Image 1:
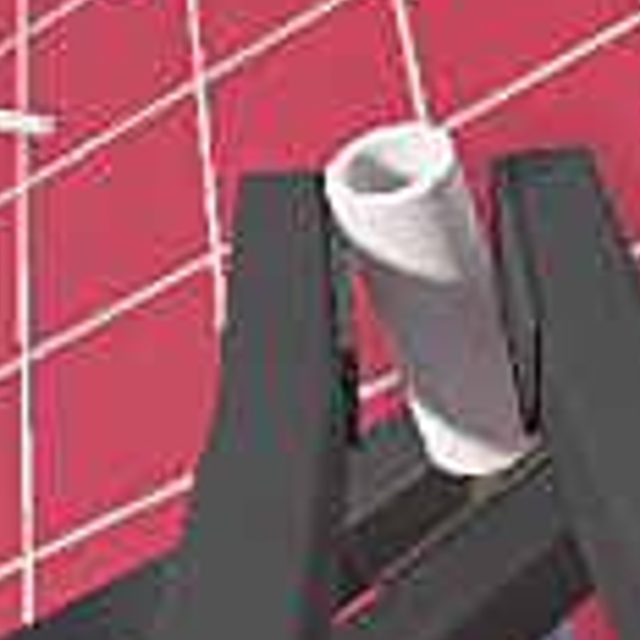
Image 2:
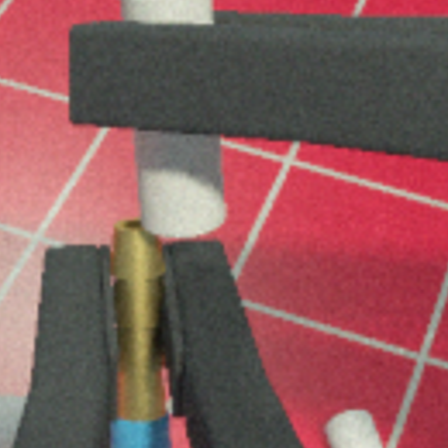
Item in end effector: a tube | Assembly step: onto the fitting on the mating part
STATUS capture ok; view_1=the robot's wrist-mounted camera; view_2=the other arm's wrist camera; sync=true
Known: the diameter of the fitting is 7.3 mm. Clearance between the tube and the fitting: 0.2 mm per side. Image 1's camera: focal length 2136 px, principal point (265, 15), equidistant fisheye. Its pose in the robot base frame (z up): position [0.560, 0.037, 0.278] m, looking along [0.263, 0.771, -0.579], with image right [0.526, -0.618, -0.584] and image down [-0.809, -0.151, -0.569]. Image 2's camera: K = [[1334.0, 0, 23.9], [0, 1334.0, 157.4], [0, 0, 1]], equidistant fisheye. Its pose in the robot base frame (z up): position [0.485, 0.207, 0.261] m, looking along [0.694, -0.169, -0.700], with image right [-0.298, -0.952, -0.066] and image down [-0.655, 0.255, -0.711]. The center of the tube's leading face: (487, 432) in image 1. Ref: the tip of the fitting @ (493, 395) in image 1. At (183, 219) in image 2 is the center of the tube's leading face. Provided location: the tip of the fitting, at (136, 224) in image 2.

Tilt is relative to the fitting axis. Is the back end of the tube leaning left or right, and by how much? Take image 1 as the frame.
Left, 9°

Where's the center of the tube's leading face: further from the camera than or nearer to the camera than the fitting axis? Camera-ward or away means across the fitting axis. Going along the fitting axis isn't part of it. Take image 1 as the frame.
Nearer

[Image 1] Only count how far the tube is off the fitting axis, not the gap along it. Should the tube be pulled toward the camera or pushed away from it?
pushed
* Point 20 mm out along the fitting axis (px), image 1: (468, 221)
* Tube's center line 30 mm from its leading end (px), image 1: (389, 170)
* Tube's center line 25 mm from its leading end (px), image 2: (168, 29)
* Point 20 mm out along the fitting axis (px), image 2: (131, 71)
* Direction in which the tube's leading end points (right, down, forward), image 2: [0.12, 0.91, 0.39]
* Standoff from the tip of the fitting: 2 mm
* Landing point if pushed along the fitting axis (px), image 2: (183, 232)
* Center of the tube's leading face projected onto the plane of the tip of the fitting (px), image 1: (489, 446)

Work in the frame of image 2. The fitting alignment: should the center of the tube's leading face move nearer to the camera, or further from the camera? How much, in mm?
Further, 4 mm

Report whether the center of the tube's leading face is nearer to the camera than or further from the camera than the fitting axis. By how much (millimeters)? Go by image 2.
Nearer, 4 mm
